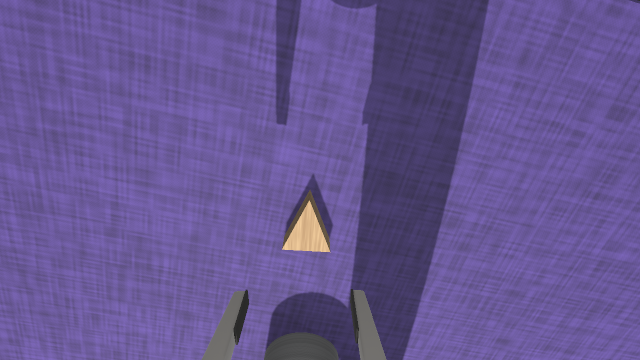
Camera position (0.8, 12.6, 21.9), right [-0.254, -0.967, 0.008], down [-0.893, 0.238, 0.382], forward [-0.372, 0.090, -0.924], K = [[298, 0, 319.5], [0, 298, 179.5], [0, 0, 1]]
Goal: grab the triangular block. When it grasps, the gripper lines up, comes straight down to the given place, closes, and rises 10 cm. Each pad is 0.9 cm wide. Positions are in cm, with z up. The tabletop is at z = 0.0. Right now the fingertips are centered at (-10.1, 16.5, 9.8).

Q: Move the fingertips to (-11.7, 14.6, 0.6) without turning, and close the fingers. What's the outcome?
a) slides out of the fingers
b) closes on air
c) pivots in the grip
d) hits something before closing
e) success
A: d
